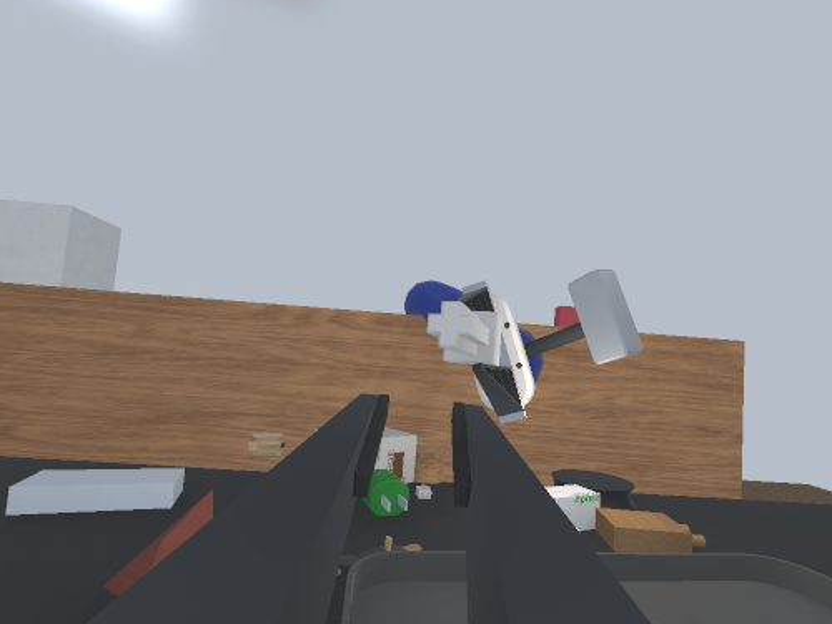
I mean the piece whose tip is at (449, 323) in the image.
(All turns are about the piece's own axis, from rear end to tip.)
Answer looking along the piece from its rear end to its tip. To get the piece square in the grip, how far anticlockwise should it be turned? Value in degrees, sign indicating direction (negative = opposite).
-20
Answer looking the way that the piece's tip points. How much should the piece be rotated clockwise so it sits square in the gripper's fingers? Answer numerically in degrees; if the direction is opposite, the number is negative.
20
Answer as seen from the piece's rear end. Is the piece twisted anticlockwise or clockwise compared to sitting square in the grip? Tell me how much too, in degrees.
20 degrees anticlockwise
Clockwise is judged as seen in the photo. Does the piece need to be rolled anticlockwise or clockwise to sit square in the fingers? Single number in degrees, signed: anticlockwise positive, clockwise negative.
20
